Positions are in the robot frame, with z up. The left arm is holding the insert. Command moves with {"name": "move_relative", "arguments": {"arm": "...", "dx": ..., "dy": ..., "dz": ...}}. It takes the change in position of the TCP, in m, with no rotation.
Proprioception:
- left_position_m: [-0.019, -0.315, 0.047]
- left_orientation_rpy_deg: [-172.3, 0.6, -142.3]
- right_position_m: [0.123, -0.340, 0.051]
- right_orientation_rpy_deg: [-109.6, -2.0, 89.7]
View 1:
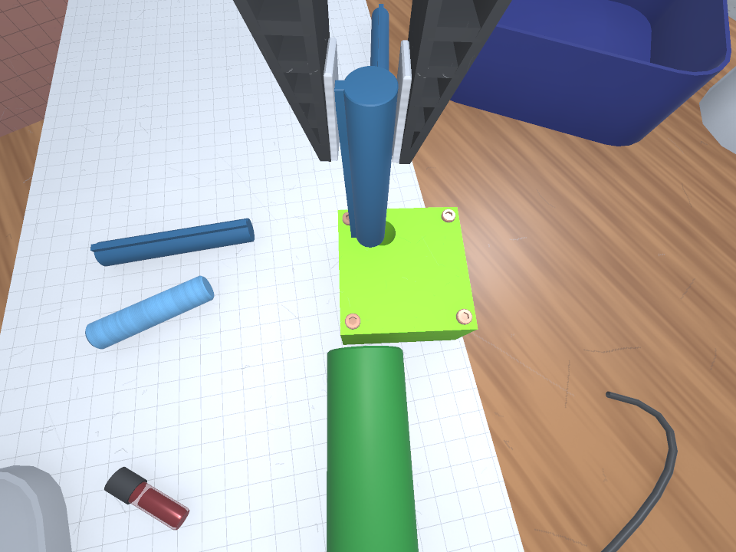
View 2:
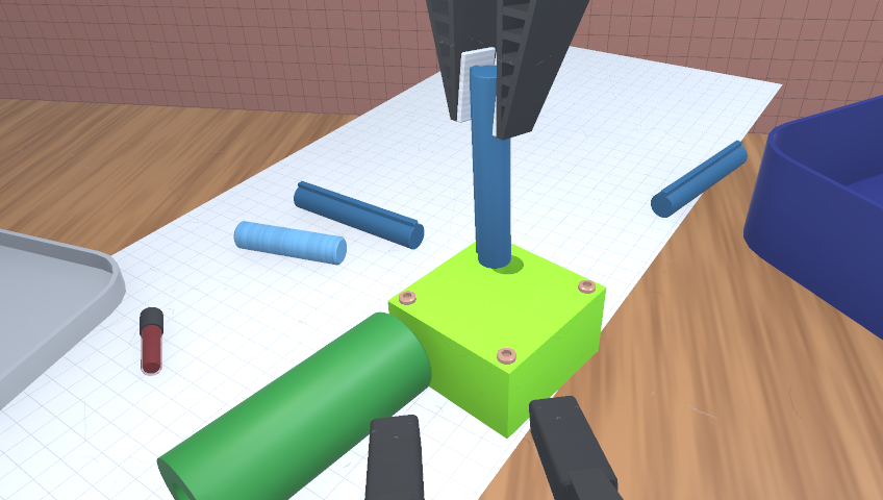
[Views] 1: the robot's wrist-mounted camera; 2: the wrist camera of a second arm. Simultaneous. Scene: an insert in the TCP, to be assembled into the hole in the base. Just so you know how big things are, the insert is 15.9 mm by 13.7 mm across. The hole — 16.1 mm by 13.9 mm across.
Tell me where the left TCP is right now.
[-0.019, -0.315, 0.047]

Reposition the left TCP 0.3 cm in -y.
{"name": "move_relative", "arguments": {"arm": "left", "dx": 0.000, "dy": -0.003, "dz": 0.000}}
